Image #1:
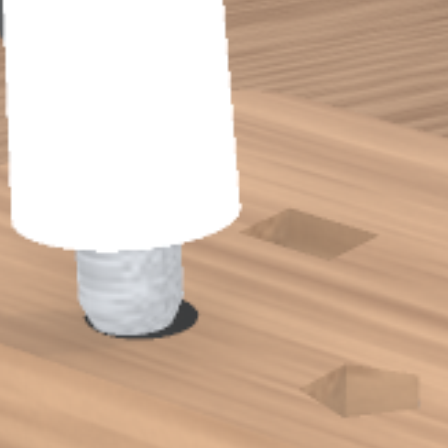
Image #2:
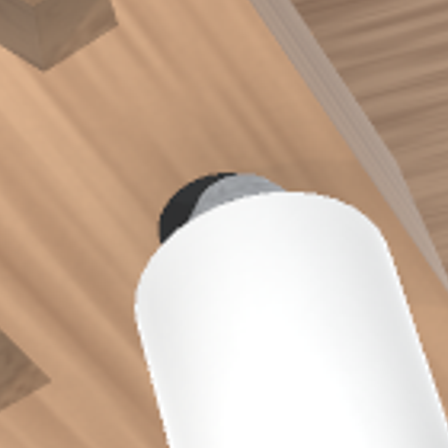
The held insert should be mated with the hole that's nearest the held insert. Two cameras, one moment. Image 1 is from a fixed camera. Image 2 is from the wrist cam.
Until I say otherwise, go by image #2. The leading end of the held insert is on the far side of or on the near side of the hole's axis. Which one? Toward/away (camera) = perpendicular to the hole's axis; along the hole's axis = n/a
near side

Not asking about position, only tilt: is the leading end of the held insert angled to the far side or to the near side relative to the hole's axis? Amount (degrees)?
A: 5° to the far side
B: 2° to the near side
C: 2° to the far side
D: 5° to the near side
D

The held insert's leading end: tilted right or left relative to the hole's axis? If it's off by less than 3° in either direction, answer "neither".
neither
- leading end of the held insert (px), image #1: (132, 321)
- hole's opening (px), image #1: (141, 316)
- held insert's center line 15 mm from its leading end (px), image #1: (121, 144)
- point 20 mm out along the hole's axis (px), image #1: (138, 85)
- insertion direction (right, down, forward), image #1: [-0.03, 0.92, 0.40]
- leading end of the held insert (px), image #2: (238, 207)
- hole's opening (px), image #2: (219, 224)
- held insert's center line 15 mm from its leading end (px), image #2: (281, 352)
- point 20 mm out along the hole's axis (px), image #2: (271, 406)
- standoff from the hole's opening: 0.4 mm
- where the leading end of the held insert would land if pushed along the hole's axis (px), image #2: (237, 204)
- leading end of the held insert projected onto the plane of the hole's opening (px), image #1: (132, 326)

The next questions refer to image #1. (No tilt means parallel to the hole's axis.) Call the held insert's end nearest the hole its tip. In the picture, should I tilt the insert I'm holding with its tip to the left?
Yes

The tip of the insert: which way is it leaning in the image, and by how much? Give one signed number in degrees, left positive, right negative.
-3°

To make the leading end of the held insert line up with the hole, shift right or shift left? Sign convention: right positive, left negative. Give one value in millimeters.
0.7
